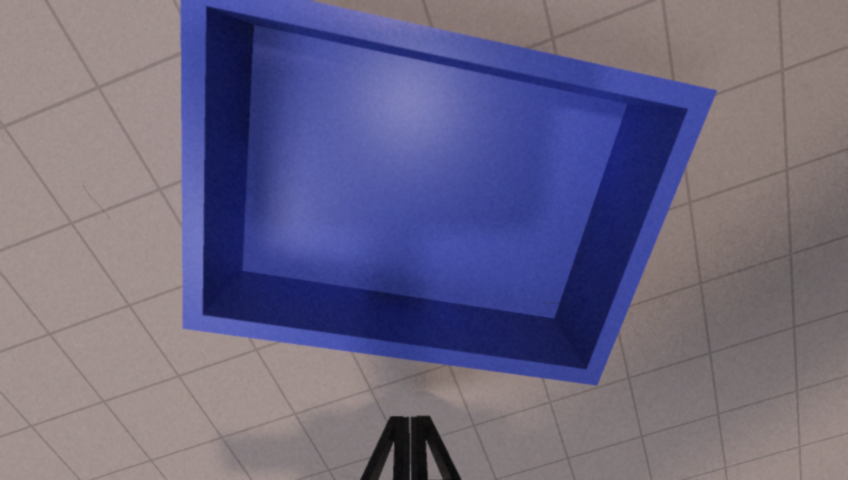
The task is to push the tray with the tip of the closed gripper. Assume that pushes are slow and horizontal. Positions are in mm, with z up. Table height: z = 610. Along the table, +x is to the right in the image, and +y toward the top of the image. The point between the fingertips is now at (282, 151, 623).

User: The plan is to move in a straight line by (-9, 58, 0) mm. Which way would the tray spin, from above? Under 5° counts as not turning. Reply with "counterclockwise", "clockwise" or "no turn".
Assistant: clockwise

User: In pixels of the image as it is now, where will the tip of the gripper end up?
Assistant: (366, 223)

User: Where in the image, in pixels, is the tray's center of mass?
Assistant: (425, 197)

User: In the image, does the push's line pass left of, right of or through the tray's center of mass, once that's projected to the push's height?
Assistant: Left of it
